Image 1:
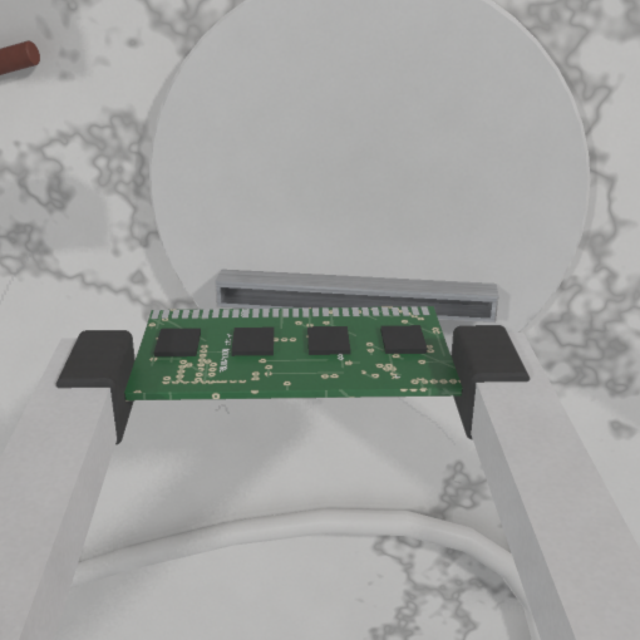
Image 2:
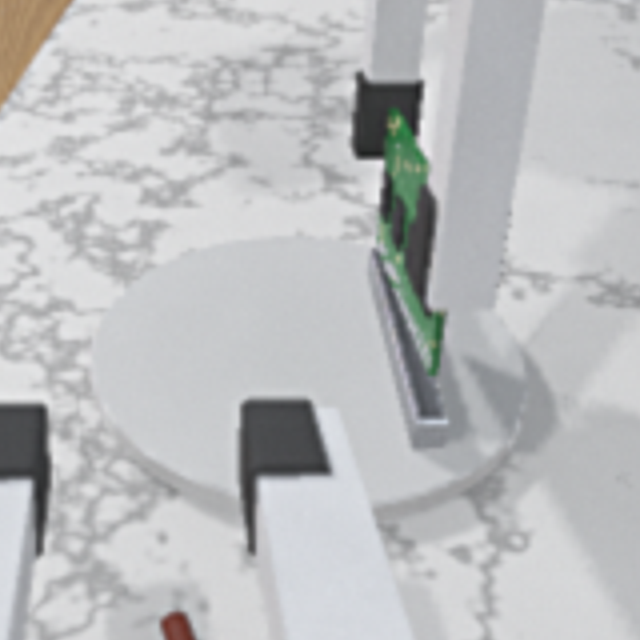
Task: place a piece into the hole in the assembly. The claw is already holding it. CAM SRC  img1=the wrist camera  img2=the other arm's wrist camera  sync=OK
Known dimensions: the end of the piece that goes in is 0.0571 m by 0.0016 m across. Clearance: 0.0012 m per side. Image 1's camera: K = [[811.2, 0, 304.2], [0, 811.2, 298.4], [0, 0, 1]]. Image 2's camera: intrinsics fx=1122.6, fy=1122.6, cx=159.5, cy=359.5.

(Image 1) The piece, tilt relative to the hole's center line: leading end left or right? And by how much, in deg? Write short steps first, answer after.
Leading end at (293, 311)
30 mm back along its center line: (294, 392)
If it were straight, that would be at (267, 390)
The difference has a component of 26.5 px right
At about 5.87 px/mm, that's 26.5 / 5.87 = 4.5 mm
Its rear end leans asin(4.5 / 30) = 9° that way, so its leading end points left
Answer: 9 degrees left
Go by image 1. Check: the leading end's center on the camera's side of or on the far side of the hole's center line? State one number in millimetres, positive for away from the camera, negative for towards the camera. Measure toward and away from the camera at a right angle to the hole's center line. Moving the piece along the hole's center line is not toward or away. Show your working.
Image 1: leading end at (293, 311), hole at (353, 302)
Image 2: leading end at (403, 303), hole at (405, 326)
Let g be the gap along the axis, d the offset away from image 1's camera, and s the offset to the right in image 1
s ≈ -11.9 mm
In image 1 it looks 3.9 mm out along the axis: 0.45 g + 0.89 d + 0.07 s = 3.9
In image 2 it looks 4.3 mm out along the axis: 0.81 g + 0.03 d + 0.59 s = 4.3
Solving: g = 14.0 mm, d = -1.8 mm
Answer: -1.8
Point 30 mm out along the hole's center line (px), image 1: (340, 373)
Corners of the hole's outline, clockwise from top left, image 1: (220, 287), (492, 302), (490, 318), (221, 303)
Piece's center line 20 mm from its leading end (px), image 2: (414, 209)
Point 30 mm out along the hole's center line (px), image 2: (425, 204)
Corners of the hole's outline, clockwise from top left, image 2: (375, 250), (392, 250), (441, 418), (421, 418)
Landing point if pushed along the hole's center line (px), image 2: (394, 359)
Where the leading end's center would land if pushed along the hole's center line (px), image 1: (302, 282)
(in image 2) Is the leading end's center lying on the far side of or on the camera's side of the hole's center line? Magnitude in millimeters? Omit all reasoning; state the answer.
11.9 mm to the camera's side
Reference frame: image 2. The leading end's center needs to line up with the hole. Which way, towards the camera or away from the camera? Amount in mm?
11.9 mm away
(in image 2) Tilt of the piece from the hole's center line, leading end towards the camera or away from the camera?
Towards
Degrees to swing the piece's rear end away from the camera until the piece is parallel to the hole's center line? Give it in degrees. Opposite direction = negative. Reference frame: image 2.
-9
